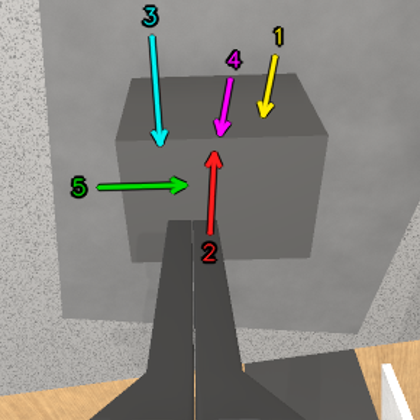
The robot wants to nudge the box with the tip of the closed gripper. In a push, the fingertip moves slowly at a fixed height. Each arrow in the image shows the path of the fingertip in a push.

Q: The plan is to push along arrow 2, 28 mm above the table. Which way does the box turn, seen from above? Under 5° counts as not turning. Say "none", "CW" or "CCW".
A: none
